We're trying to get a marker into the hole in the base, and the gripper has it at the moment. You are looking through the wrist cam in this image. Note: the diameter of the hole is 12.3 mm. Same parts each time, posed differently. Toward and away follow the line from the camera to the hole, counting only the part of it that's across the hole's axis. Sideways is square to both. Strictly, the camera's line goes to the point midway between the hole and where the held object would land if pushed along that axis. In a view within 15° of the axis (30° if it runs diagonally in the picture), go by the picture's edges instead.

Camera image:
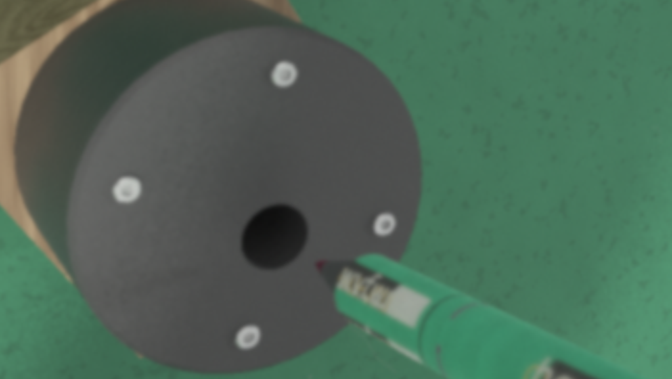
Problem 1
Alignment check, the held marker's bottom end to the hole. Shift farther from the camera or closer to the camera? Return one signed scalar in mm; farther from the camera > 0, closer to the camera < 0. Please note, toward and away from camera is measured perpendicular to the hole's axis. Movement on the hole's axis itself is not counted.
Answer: -3.1
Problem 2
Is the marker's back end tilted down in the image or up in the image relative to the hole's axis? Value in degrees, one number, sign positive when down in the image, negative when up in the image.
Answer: -6.5
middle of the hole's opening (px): (275, 237)
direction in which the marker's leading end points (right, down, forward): [-0.63, -0.12, 0.77]
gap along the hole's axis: 11.4 mm

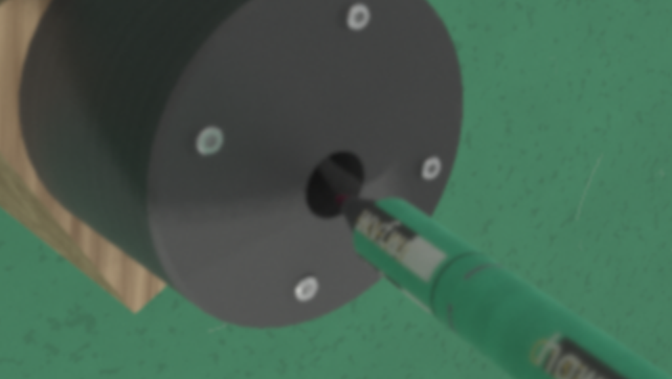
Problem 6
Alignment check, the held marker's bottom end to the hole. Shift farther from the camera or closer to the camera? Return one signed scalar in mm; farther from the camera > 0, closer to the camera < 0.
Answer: -2.0
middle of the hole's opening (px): (335, 185)
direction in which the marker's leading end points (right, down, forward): [-0.59, -0.24, 0.77]
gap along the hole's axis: 0.3 mm

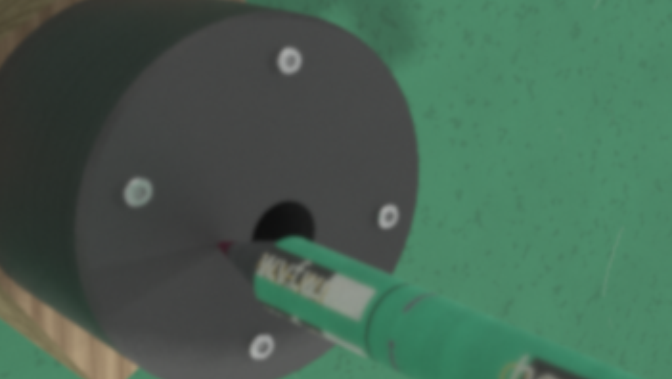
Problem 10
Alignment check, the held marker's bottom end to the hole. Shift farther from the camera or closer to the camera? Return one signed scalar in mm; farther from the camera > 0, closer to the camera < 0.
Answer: 10.3
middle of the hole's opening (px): (283, 236)
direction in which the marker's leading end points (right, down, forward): [-0.77, -0.17, 0.62]
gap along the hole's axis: 0.2 mm

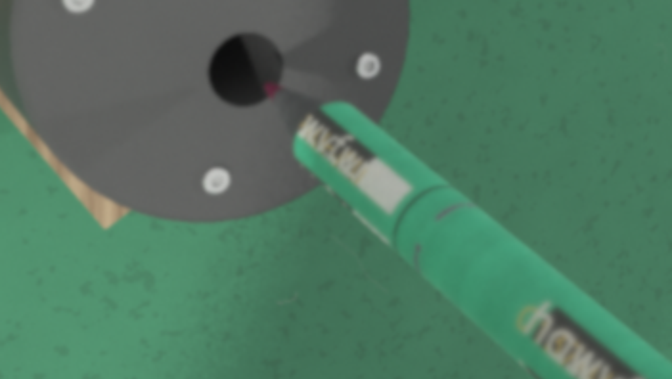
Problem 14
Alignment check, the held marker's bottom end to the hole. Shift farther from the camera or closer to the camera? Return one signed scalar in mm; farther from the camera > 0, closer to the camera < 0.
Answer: -1.4
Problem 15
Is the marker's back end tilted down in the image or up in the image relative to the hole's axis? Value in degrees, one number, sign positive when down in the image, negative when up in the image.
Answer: 6.0
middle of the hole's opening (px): (246, 69)
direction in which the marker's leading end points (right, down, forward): [-0.67, -0.44, 0.60]
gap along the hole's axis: 6.6 mm

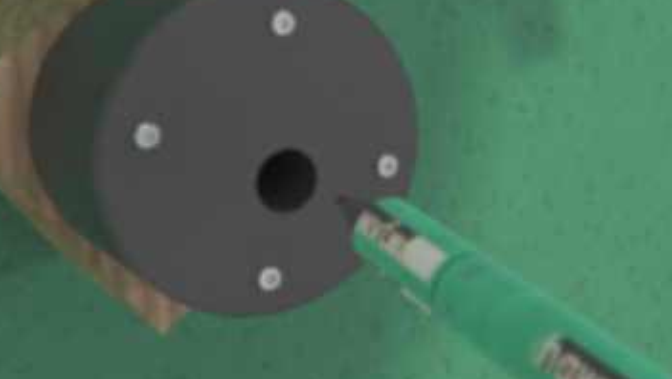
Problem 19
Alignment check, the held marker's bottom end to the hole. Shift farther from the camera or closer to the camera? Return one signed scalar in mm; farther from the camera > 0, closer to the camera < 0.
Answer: 1.7
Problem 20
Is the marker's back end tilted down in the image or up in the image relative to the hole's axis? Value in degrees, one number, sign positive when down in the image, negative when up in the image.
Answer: 7.0
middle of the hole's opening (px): (287, 180)
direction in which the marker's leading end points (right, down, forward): [-0.59, -0.24, 0.77]
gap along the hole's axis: 22.8 mm

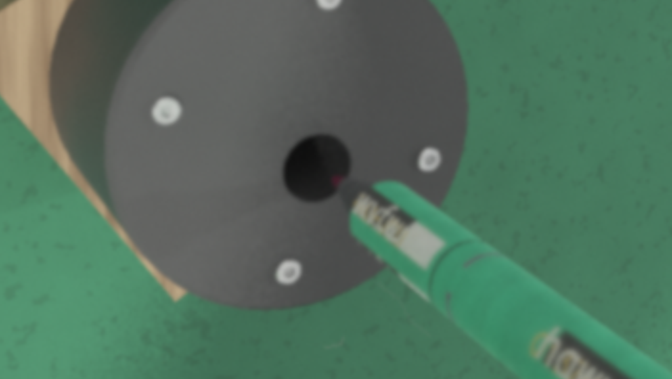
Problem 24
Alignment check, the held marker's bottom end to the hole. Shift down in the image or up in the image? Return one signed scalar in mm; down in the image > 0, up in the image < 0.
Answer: -1.6
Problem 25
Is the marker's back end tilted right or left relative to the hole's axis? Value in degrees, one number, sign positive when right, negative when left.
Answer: 1.5
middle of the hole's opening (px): (317, 168)
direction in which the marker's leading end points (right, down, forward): [-0.60, -0.27, 0.76]
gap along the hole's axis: 2.5 mm

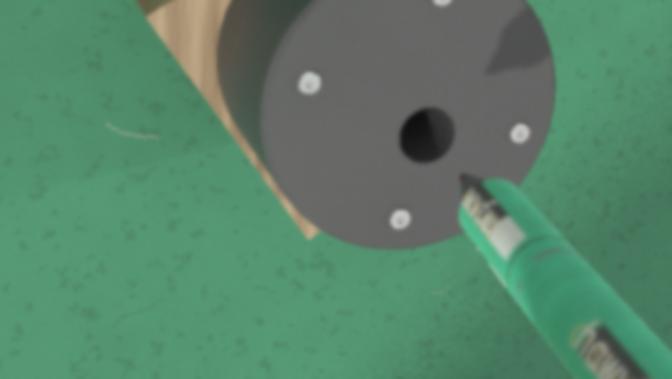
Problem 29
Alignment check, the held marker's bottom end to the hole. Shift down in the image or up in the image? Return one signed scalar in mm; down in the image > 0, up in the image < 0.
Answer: 3.2
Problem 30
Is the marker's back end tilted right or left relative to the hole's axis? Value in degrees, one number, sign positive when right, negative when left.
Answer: -6.3
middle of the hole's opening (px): (427, 135)
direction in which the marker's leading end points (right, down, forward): [-0.38, -0.27, 0.89]
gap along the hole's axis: 29.9 mm

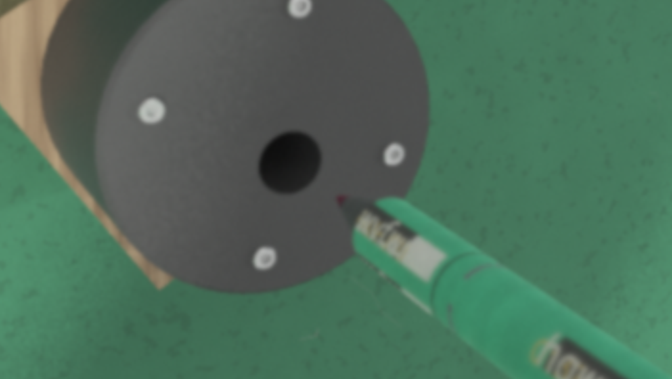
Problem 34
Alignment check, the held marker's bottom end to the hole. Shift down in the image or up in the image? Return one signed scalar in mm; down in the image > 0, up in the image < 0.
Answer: 0.0
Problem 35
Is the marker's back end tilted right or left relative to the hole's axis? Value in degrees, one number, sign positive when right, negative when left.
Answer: 0.0
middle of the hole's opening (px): (290, 162)
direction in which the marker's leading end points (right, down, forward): [-0.59, -0.24, 0.77]
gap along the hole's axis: 21.2 mm
